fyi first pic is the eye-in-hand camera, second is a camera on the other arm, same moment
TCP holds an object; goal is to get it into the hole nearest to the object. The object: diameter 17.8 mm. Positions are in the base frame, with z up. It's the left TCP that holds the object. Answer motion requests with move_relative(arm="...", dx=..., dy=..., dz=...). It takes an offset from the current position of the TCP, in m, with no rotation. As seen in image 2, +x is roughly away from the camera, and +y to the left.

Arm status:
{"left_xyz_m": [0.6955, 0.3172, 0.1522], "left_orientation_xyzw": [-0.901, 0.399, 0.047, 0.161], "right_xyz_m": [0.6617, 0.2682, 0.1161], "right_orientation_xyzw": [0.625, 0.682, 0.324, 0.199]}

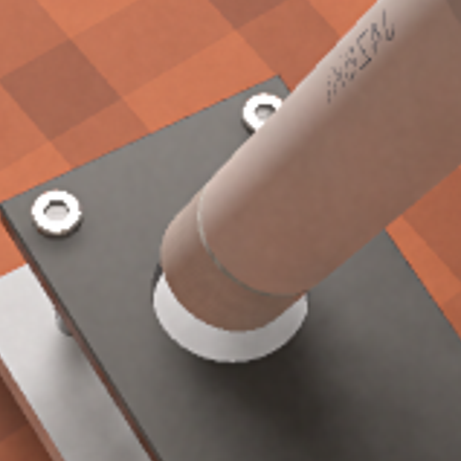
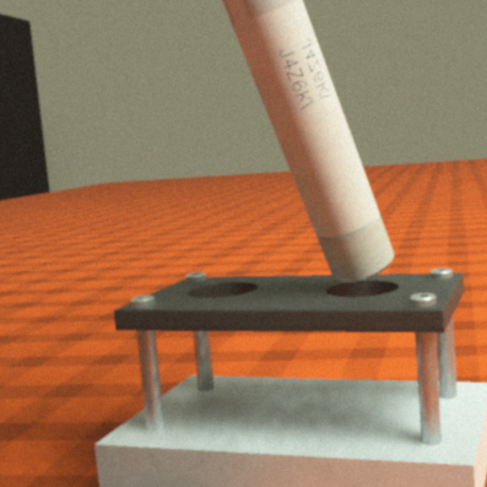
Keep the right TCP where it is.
move_relative(arm="right", dx=0.0000, dy=0.0000, dz=0.0000)
